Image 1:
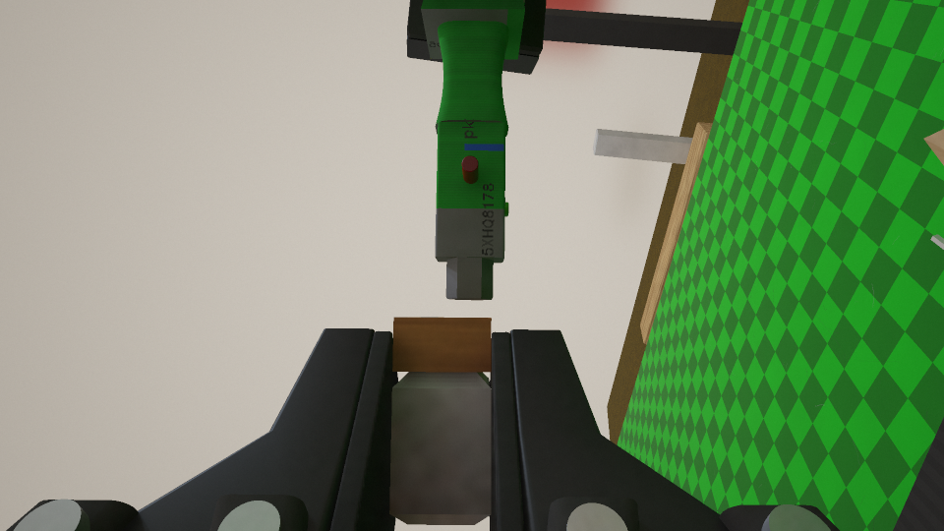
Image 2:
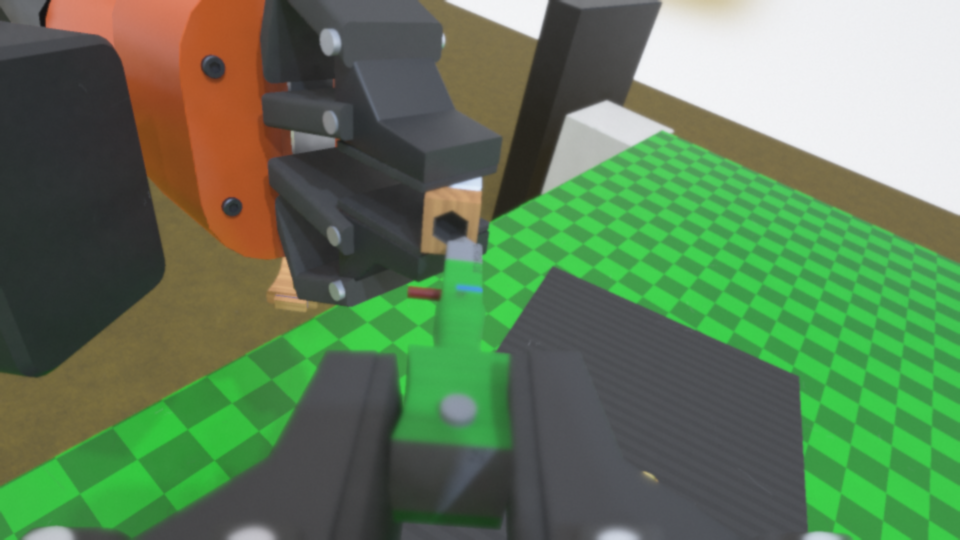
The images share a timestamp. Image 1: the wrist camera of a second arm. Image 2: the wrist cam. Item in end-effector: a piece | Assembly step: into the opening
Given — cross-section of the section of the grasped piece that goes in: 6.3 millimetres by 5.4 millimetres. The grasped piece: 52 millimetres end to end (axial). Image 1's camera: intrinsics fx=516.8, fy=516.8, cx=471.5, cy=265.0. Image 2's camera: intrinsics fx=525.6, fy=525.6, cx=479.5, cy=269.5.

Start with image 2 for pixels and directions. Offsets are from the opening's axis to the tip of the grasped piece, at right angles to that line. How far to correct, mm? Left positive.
2.8 mm
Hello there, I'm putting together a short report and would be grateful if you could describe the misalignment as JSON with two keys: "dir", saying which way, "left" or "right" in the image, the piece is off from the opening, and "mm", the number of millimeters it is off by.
{"dir": "right", "mm": 2.8}
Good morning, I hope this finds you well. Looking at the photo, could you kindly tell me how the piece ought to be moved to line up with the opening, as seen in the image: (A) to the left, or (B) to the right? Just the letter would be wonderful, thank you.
A
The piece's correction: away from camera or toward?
Toward the camera.
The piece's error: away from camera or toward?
Away from the camera.
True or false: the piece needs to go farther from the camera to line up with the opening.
False
